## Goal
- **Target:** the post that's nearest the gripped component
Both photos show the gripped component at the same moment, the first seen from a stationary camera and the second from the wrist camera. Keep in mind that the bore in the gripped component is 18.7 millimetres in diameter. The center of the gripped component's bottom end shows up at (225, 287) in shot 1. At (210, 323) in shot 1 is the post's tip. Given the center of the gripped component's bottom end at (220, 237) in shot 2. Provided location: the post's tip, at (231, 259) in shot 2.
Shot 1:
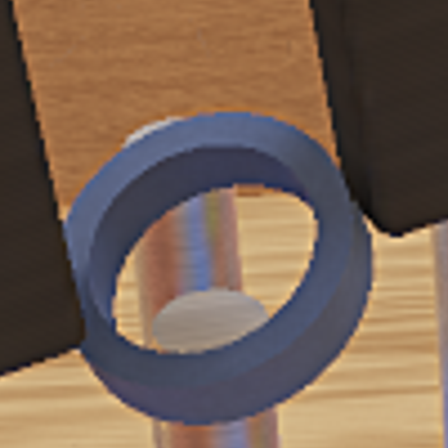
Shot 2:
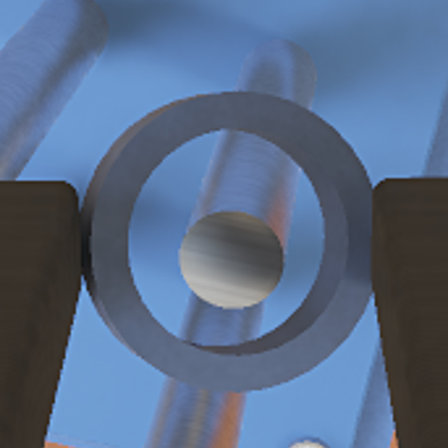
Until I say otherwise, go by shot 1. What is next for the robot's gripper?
Swing the gripped component's rear end 15 deg right and 23 deg away from the camera, pivoting on its leading end. Shift the gripped component 4.4 mm away from the camera. Then slide it straight on.
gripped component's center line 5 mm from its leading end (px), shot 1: (206, 256)
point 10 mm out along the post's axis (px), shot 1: (200, 222)
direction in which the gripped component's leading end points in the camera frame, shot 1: [0.23, 0.60, 0.77]
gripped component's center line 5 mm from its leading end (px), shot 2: (235, 241)
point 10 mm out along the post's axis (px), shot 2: (220, 303)
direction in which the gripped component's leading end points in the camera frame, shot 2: [-0.27, -0.05, 0.96]
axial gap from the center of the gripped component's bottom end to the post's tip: 6.6 mm
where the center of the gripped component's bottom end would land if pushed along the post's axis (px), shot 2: (228, 211)
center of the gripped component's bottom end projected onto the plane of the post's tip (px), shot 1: (232, 353)
